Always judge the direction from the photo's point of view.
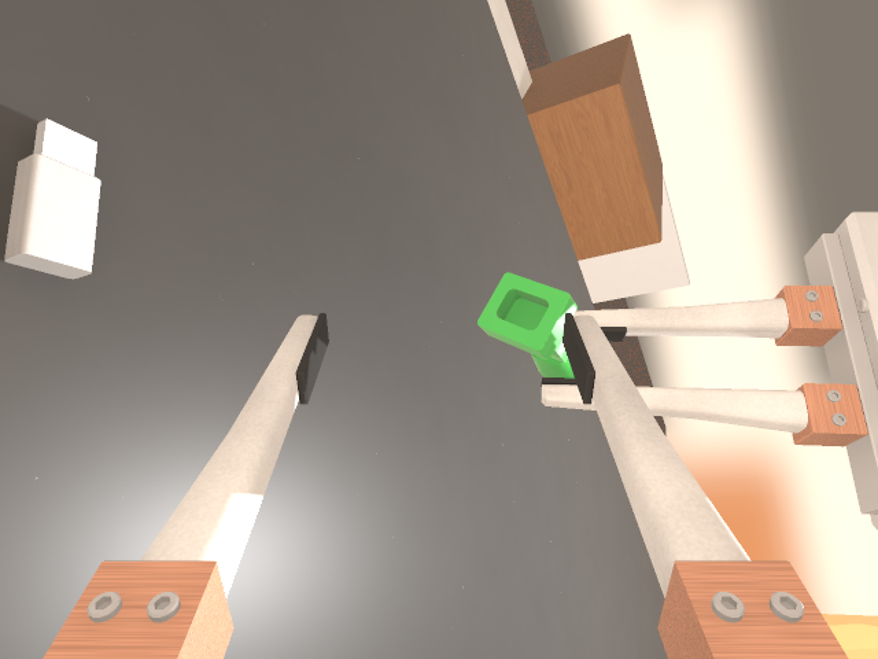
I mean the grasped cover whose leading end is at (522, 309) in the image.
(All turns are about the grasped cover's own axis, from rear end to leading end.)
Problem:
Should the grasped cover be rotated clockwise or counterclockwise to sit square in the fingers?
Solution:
Counterclockwise
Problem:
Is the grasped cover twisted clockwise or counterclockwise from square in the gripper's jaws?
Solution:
Clockwise
